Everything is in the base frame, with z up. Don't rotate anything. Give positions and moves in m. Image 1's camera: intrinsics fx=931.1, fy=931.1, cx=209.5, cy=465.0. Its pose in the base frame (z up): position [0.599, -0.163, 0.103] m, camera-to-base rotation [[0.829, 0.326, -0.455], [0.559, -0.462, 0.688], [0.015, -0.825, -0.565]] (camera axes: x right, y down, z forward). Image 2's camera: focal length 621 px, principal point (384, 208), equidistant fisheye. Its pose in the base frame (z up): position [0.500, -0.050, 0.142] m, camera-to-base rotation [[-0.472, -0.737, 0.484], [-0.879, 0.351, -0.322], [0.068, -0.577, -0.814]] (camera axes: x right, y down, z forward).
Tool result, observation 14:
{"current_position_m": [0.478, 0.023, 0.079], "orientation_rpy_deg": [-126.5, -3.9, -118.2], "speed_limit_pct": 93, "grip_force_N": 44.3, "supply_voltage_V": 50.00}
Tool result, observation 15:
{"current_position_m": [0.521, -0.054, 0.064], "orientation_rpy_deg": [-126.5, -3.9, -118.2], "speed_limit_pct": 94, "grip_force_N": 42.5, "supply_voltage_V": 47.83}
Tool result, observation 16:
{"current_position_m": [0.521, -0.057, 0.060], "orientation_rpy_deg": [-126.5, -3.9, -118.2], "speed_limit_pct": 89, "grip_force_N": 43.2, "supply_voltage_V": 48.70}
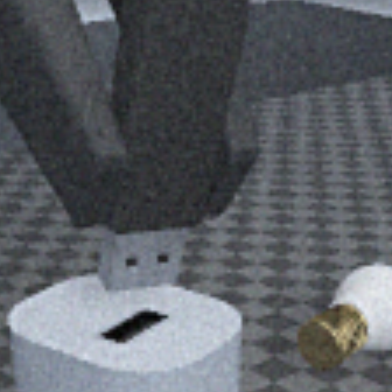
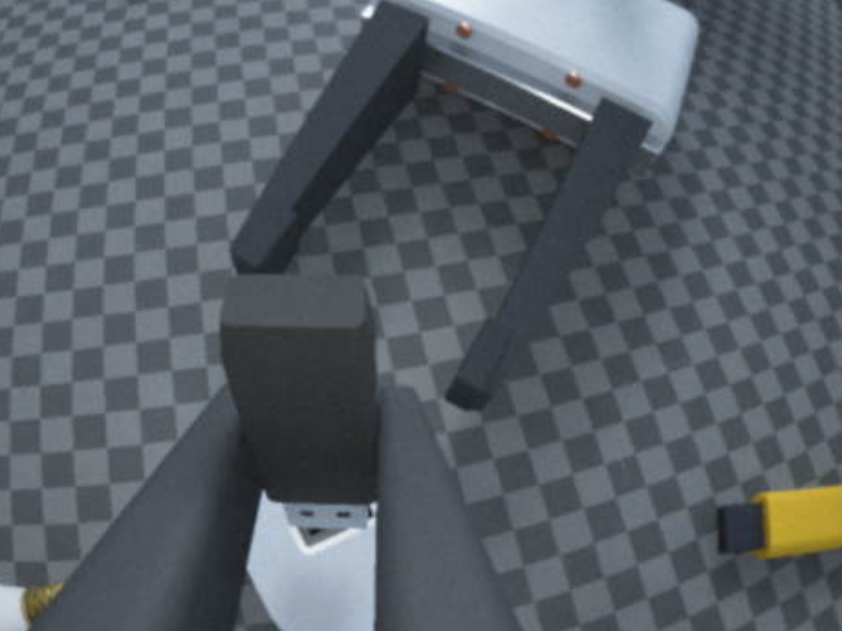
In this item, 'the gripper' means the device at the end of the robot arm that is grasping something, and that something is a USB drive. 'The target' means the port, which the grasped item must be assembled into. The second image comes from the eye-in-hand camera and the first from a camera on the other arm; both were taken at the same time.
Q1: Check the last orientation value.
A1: [-126.5, -3.9, -118.2]

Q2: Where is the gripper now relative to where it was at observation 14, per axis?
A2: [0.043, -0.080, -0.019]

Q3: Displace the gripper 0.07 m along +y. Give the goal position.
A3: [0.521, 0.013, 0.060]

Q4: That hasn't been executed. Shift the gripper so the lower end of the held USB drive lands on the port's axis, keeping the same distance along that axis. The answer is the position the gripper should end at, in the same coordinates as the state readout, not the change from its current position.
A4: [0.521, -0.058, 0.060]
